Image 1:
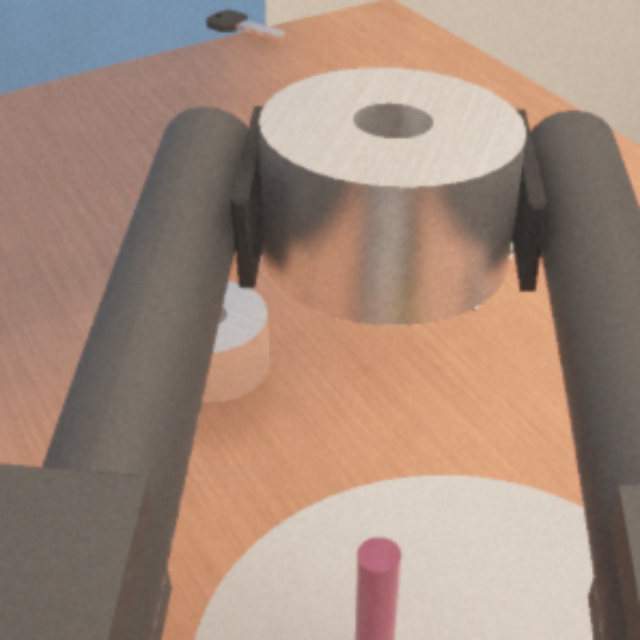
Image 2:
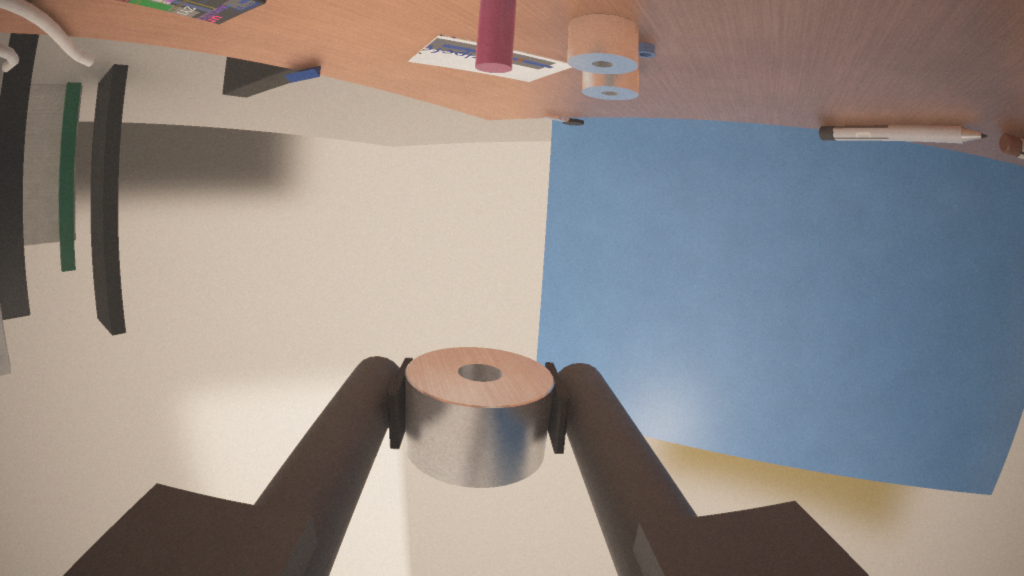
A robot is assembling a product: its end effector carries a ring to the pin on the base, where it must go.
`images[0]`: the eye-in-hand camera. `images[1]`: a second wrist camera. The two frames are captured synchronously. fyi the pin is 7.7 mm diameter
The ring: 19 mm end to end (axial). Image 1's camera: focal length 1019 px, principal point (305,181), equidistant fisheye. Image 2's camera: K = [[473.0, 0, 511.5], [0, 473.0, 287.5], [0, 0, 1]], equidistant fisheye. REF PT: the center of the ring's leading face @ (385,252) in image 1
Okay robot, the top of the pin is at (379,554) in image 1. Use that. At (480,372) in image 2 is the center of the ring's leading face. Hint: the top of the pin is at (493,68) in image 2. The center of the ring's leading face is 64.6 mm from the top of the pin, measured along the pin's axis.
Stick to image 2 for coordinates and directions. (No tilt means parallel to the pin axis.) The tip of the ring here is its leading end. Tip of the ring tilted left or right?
Right
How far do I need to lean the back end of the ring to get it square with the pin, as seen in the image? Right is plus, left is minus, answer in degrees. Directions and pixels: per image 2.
1.7°
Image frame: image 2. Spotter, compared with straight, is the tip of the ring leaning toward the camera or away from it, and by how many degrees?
Toward the camera, 2.4°
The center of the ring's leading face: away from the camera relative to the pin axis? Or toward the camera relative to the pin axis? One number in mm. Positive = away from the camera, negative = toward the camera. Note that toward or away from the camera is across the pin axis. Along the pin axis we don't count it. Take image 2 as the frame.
-0.5
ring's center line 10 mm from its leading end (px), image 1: (389,185)
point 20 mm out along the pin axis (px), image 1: (382,478)
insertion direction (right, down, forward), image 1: [0.02, 0.85, 0.53]
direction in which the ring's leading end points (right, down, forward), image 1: [-0.01, 0.87, 0.49]
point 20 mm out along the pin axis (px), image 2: (487,162)
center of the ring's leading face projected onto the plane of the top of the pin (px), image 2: (496,67)
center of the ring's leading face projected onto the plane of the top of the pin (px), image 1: (375,556)
